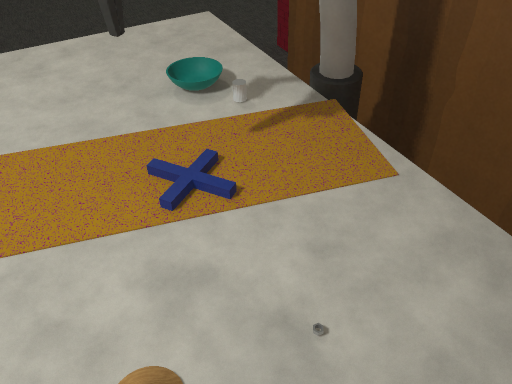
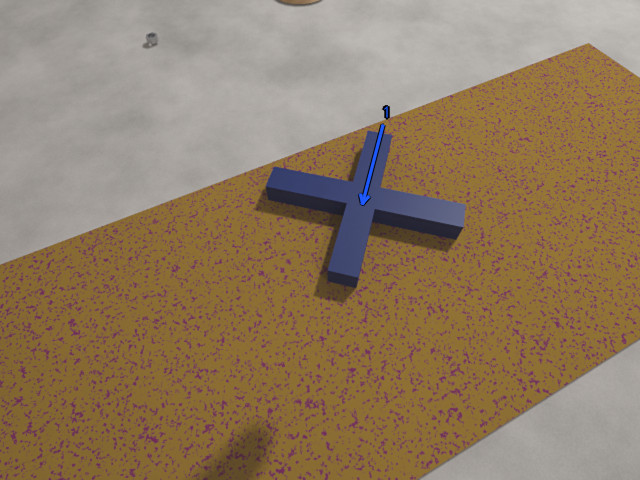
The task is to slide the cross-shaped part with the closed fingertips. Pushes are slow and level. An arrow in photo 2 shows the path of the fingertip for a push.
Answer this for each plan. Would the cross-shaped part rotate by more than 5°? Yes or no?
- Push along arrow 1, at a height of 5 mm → No
